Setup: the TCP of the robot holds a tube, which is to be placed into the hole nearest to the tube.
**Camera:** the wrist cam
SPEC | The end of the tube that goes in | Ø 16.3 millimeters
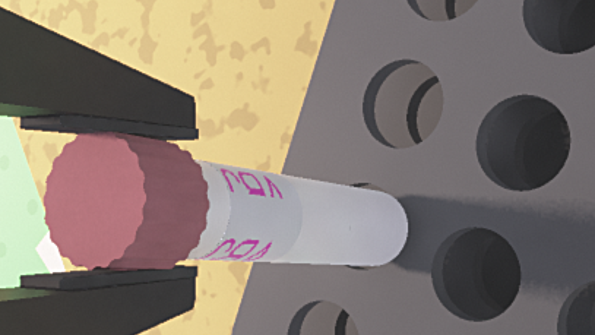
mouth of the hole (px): (361, 226)
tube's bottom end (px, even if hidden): (375, 228)
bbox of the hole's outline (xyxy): [323, 182, 400, 270]
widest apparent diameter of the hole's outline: 87 px
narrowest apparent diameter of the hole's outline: 76 px
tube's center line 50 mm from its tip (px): (244, 215)
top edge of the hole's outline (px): (362, 182)
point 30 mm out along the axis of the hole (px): (287, 223)
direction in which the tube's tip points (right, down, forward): [0.58, 0.06, 0.81]
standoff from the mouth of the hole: 0.2 cm
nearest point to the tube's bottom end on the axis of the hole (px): (355, 226)
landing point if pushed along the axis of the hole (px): (380, 228)
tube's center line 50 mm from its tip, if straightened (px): (240, 224)
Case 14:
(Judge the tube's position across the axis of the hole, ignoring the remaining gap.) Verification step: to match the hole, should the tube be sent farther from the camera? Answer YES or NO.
YES
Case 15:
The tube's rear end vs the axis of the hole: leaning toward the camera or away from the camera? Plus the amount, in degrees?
toward, 1°
